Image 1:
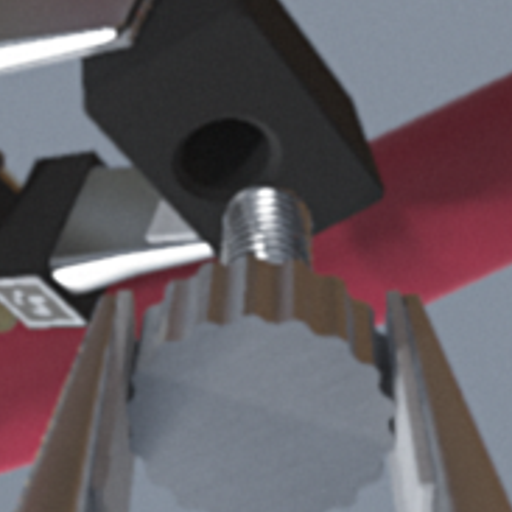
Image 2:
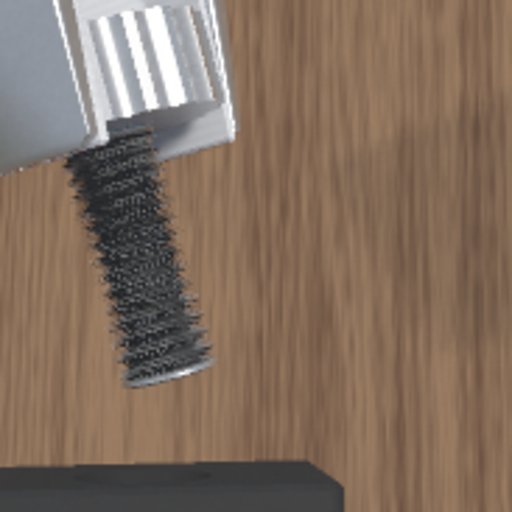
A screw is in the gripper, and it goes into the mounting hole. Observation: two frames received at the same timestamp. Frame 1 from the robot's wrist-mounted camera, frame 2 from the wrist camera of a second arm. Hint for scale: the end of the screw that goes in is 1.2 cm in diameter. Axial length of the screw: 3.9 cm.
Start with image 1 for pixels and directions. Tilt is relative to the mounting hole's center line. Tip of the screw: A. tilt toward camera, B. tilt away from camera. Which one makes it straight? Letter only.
A
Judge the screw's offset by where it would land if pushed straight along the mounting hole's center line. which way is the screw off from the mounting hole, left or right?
right
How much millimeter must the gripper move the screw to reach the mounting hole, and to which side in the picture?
3.8 mm to the left
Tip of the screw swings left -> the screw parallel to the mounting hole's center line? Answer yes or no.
Yes
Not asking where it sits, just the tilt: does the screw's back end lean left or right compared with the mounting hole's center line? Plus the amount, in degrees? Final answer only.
Left, 8.5 degrees
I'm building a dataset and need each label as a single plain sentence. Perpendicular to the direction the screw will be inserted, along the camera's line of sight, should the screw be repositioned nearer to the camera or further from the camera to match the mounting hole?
It should be repositioned nearer to the camera.
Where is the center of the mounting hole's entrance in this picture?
[226, 160]
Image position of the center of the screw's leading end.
[267, 221]
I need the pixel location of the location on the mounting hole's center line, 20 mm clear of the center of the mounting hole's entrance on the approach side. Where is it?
[246, 260]
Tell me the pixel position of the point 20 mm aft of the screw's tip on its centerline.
[263, 313]
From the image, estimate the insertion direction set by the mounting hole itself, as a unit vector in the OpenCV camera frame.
[-0.10, -0.56, 0.82]
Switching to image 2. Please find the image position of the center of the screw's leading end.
[170, 376]
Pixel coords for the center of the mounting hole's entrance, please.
[142, 476]
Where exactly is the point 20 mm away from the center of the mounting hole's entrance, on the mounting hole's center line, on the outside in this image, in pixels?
[137, 300]
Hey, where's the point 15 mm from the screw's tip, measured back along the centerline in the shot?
[136, 251]
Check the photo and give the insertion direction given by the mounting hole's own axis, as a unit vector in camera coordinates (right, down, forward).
[0.03, 1.00, -0.04]
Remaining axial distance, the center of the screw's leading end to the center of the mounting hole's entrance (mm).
11.2 mm
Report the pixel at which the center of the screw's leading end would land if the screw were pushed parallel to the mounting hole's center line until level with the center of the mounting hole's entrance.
[173, 473]
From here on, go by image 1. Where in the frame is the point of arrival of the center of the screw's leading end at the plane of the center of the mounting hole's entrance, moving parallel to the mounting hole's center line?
[255, 167]
